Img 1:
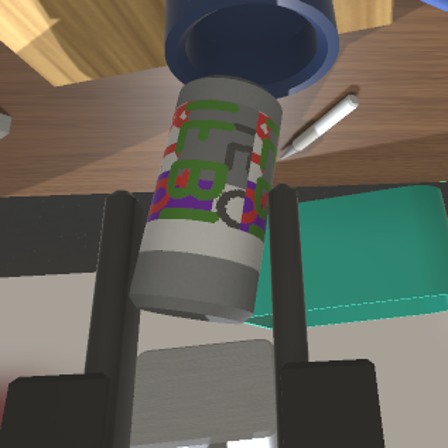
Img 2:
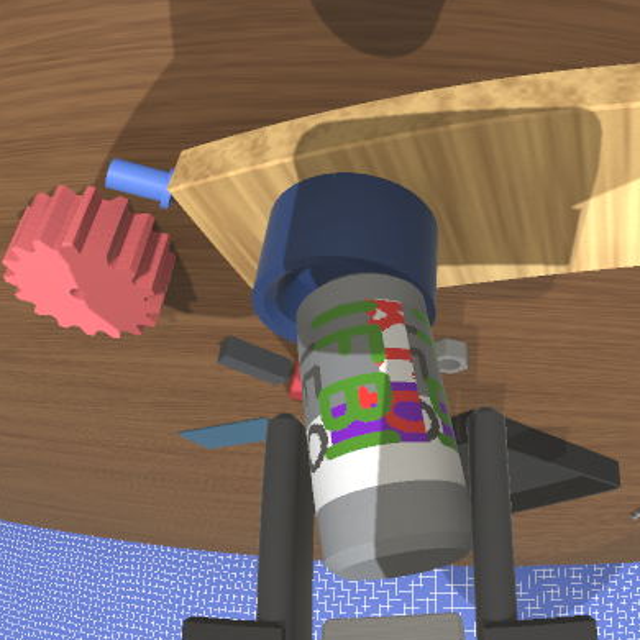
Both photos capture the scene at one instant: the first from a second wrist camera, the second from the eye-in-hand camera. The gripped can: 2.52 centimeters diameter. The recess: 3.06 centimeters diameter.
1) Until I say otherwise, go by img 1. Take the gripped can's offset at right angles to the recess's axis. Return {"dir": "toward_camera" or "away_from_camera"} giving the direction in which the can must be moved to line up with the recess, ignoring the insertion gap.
{"dir": "toward_camera"}
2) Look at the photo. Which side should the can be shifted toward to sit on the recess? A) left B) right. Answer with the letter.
B
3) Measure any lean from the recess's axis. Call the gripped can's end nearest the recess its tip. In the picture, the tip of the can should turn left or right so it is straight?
left
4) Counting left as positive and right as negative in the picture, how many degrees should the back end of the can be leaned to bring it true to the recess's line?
-12°
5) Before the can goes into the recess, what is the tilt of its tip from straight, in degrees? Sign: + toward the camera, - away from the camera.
+2°
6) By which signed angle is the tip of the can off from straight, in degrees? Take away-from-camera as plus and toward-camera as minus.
-2°
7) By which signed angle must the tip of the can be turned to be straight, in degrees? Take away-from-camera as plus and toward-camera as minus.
+2°
